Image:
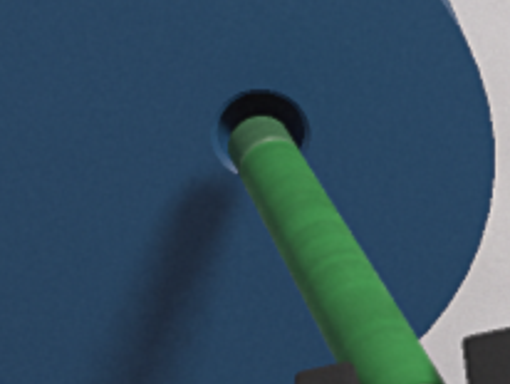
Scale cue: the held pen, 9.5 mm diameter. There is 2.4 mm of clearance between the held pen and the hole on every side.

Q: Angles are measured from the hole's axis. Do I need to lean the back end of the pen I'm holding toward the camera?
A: Yes.

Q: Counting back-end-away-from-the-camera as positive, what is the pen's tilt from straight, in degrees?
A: 3.3 degrees

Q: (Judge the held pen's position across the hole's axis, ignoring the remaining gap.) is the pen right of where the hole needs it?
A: no

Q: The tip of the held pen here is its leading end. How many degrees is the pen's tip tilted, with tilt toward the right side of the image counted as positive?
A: -16.8°

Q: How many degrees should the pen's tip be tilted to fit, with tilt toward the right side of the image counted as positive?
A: 16.8°

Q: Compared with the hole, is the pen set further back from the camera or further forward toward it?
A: Further forward
